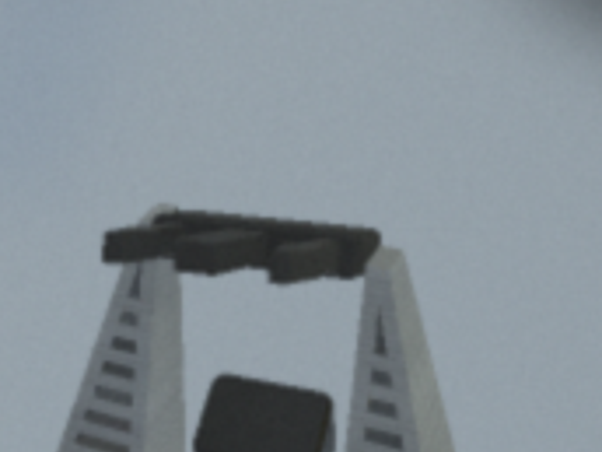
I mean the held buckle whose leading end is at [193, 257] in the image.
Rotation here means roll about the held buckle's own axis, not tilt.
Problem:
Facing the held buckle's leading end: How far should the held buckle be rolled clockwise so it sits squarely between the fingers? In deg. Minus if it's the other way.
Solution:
5.0
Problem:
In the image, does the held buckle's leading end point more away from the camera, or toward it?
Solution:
Toward
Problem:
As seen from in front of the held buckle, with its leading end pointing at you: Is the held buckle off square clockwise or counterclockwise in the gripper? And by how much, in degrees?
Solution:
5.0 degrees counterclockwise
